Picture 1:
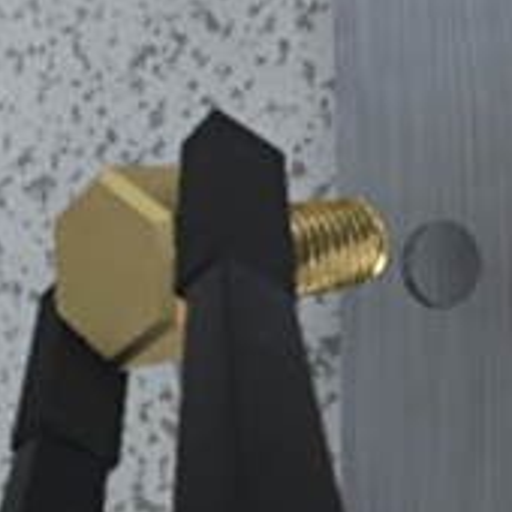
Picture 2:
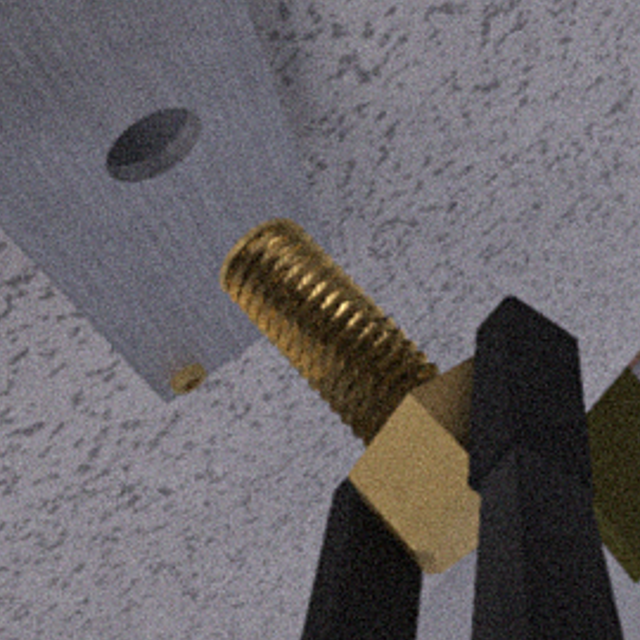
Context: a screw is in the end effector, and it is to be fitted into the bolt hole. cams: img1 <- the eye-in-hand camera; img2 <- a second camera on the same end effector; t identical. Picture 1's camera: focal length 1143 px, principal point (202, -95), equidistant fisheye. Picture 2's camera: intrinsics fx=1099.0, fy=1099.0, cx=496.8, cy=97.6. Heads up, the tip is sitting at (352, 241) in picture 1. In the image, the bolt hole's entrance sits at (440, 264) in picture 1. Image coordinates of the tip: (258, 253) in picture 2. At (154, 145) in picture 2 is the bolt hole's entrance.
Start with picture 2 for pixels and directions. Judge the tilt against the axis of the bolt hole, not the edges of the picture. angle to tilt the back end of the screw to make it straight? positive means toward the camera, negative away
-4°
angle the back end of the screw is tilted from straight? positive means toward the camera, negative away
+4°
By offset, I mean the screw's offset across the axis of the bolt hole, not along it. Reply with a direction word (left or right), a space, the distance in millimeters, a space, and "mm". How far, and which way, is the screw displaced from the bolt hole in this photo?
right 3 mm
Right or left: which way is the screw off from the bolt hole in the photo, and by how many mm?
Right, 3 mm
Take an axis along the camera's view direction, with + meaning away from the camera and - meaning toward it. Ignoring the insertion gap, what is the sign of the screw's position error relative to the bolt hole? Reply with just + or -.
+
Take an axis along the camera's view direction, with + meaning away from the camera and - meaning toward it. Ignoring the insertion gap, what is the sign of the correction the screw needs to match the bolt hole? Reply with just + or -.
-
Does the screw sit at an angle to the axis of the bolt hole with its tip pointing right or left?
left
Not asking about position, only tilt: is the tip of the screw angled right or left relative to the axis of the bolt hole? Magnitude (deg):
6° left
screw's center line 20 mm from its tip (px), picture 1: (247, 255)
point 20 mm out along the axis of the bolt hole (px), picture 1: (367, 267)
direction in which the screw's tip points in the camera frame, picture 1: [0.70, 0.14, 0.70]
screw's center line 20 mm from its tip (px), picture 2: (362, 364)
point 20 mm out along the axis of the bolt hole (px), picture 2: (236, 261)
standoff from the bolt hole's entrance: 19 mm
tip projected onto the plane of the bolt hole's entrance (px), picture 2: (181, 146)
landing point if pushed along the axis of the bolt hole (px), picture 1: (421, 241)
